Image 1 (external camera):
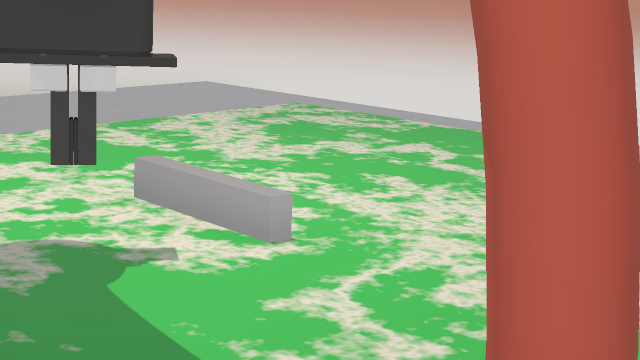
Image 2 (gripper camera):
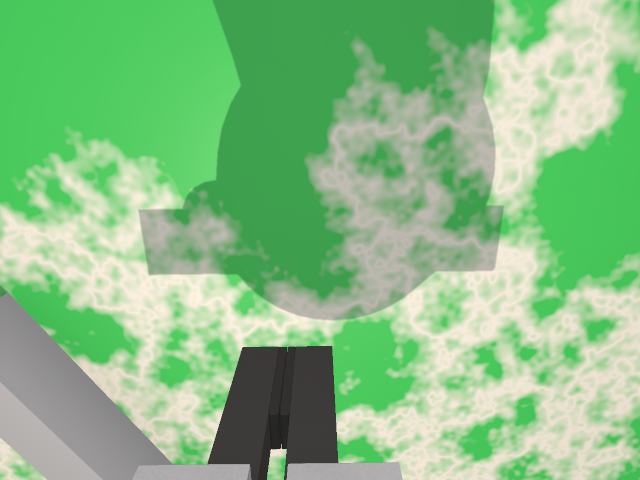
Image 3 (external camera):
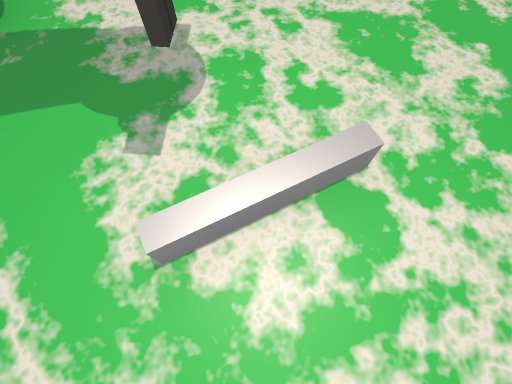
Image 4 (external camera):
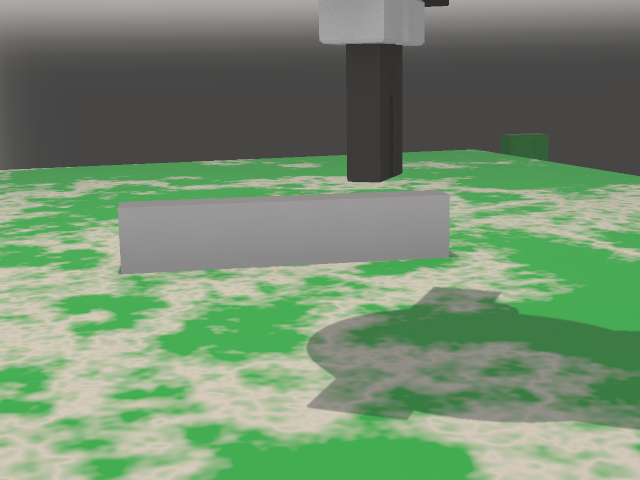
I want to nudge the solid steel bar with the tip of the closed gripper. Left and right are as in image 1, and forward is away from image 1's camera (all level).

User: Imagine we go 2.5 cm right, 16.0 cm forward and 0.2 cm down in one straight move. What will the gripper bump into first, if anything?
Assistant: Nothing
